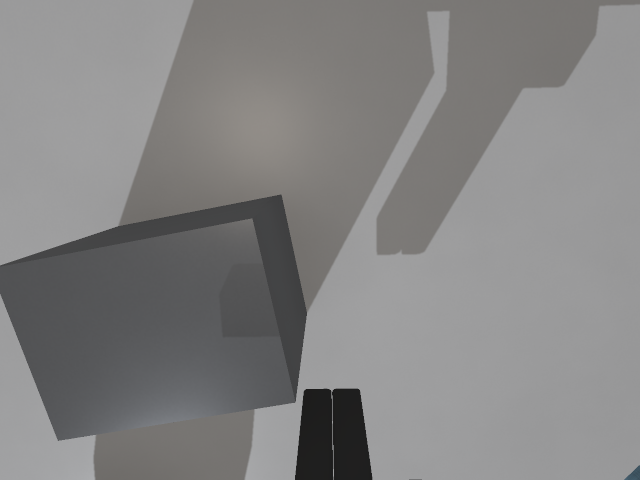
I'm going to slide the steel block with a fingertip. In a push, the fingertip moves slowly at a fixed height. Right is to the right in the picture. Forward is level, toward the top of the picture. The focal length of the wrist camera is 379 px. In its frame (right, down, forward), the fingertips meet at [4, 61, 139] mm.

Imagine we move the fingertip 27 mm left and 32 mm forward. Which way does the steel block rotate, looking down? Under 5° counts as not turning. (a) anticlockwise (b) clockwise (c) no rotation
a

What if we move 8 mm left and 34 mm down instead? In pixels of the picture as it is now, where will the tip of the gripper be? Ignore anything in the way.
[313, 358]

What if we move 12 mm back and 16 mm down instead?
[331, 407]
